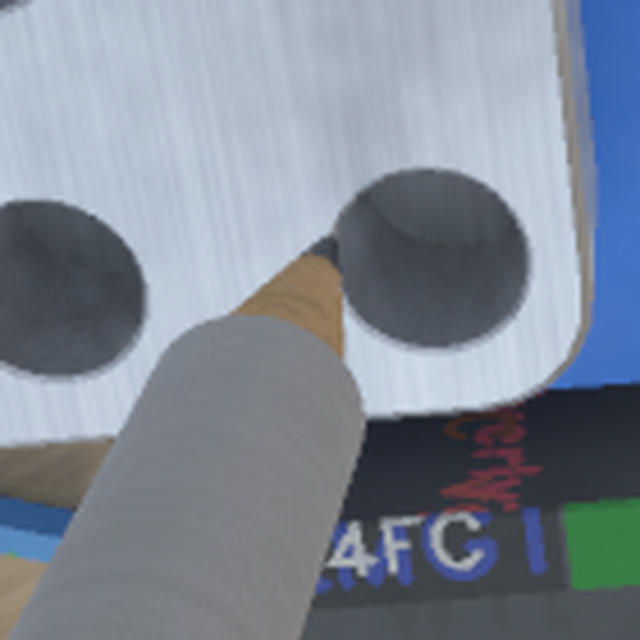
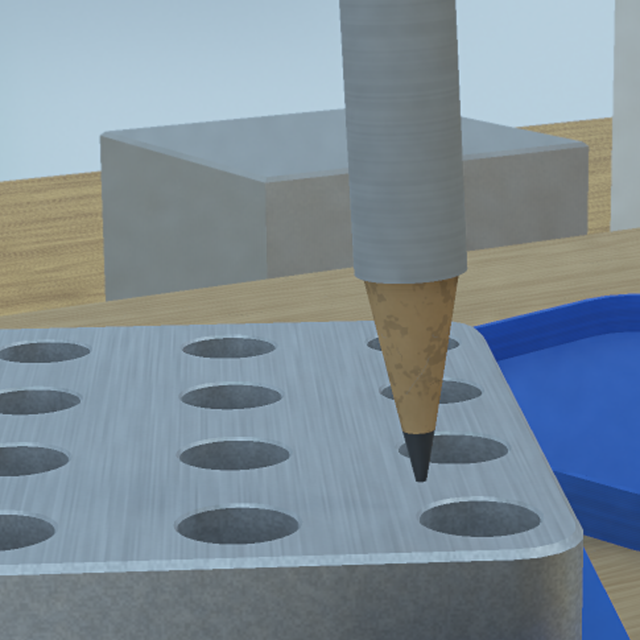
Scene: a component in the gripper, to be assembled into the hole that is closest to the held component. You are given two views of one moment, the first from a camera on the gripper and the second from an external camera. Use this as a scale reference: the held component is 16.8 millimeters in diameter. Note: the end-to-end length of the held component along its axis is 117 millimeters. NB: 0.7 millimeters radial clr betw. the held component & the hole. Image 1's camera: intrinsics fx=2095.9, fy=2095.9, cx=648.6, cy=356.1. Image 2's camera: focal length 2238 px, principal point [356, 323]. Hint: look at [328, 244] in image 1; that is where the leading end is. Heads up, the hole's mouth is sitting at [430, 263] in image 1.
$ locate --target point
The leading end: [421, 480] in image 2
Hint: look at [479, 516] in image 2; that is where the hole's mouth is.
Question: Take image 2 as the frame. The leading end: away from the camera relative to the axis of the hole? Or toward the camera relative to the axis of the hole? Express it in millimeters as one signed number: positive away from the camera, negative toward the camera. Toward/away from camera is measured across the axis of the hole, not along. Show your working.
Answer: Image 2: leading end at [421, 480], hole at [479, 516]
Image 1: leading end at [328, 244], hole at [430, 263]
Let g be the gap along the axis, d the offset away from image 2's camera, and s the offset to the right in image 2
s ≈ -8.8 mm
In image 2 it looks 5.3 mm out along the axis: 0.95 g + 0.32 d = 5.3
In image 1 it looks 0.1 mm out along the axis: 0.41 g - 0.89 d - 0.18 s = 0.1
Solving: g = 4.3 mm, d = 3.7 mm
So: 3.7
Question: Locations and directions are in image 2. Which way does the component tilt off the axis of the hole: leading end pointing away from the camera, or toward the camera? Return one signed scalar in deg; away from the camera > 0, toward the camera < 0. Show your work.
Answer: If it were straight, the component would be seen about 72° from end-on
It's seen about 72° from end-on
Its tail end leans 72 - 72 = 0°
So: 0
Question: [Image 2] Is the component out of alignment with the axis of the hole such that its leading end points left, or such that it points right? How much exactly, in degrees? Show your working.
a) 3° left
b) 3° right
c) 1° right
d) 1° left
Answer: Leading end at [421, 480]
50 mm back along its center line: [404, 153]
If it were straight, that would be at [420, 153]
The difference has a component of 15.8 px left
At about 6.85 px/mm, that's 15.8 / 6.85 = 2.3 mm
Its tail end leans asin(2.3 / 50) = 3° that way, so its leading end points right
So: b
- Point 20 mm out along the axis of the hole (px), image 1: [411, 358]
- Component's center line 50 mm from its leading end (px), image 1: [205, 532]
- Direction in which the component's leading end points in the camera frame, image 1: [0.03, -0.45, 0.89]
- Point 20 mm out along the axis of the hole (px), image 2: [480, 387]
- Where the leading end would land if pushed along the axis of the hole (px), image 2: [421, 508]
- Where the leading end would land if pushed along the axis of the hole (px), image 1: [333, 225]
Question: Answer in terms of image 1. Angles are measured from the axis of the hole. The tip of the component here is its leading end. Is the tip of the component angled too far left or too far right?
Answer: Too far right
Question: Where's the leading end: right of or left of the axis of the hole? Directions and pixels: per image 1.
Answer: Left
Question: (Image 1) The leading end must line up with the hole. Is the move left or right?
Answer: Right
